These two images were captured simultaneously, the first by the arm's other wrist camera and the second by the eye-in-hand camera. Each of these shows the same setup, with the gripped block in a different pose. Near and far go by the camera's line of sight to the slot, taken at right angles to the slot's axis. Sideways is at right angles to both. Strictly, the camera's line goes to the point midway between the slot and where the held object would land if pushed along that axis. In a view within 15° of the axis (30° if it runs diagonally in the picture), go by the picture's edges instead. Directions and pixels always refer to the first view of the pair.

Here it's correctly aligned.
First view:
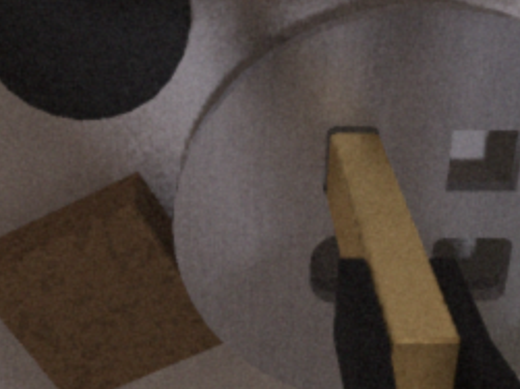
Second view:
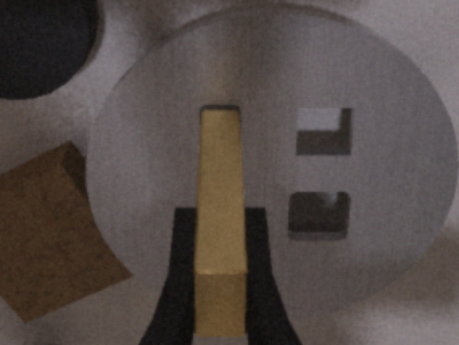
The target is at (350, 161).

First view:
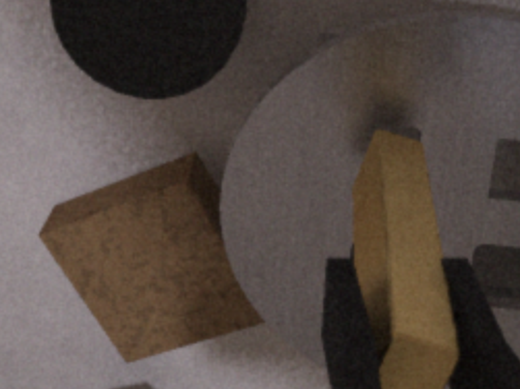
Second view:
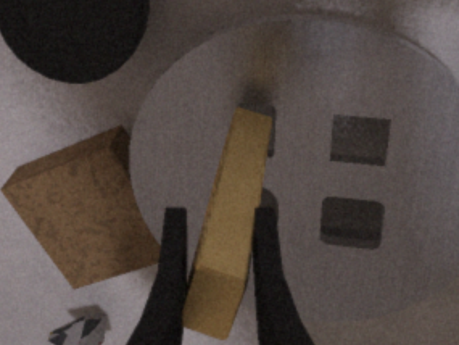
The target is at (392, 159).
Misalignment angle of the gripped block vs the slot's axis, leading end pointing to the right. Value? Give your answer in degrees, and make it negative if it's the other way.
0.1
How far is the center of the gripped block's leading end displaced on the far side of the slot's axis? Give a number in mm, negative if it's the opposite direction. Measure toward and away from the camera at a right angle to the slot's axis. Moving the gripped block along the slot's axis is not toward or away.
-3
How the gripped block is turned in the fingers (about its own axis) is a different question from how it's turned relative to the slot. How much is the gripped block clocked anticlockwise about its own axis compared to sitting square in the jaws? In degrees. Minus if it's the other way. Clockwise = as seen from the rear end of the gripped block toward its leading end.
-14.2
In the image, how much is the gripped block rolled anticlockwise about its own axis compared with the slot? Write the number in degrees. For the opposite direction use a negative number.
-14.3
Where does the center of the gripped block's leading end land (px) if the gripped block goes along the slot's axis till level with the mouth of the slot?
(385, 147)

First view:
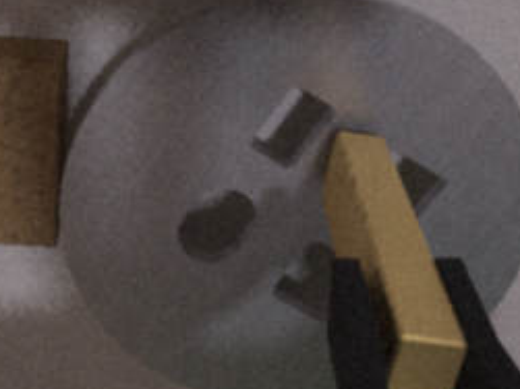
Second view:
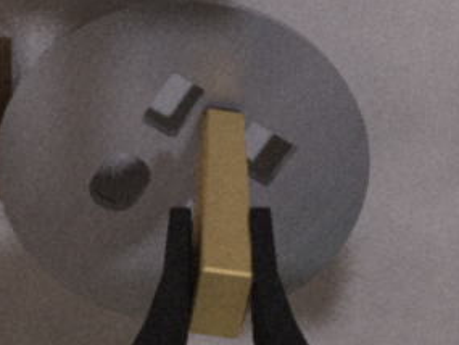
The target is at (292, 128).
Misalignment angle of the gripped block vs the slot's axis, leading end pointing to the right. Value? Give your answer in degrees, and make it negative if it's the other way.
2.4
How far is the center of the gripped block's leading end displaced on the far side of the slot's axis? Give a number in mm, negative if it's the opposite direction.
11
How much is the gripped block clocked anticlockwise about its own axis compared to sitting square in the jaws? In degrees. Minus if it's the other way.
-9.7
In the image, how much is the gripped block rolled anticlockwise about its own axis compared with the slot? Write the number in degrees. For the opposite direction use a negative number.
23.7
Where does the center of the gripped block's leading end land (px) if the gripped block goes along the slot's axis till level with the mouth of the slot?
(349, 159)

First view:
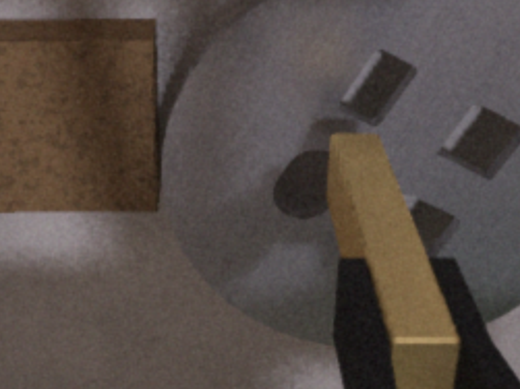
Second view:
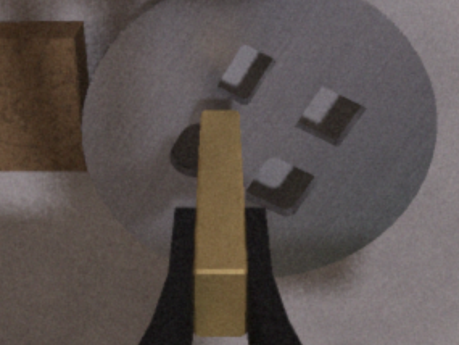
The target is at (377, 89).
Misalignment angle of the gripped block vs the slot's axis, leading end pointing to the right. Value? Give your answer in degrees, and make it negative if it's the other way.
0.0
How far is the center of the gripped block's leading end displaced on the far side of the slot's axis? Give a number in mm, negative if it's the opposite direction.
8
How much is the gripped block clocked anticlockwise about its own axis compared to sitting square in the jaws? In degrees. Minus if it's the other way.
0.0
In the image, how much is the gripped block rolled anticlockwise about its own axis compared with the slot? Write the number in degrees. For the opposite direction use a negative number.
28.6
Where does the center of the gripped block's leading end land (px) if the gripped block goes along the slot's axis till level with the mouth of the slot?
(342, 133)
